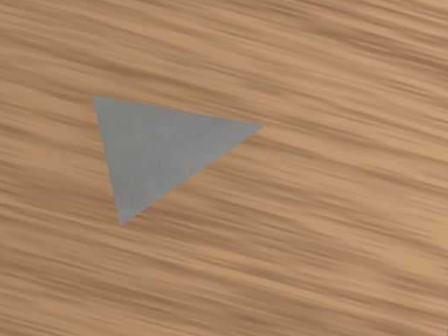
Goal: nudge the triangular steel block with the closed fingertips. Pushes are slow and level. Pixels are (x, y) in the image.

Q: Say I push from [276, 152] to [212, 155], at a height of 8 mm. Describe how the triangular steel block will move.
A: It slides, and turns counterclockwise by about 20° (seen from above).
